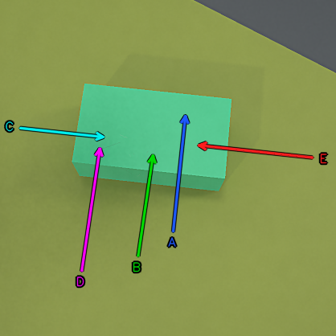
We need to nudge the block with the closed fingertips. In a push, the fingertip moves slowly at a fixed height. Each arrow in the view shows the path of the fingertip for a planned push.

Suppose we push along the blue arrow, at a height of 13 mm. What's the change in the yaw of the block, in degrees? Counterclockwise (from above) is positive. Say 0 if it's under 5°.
42
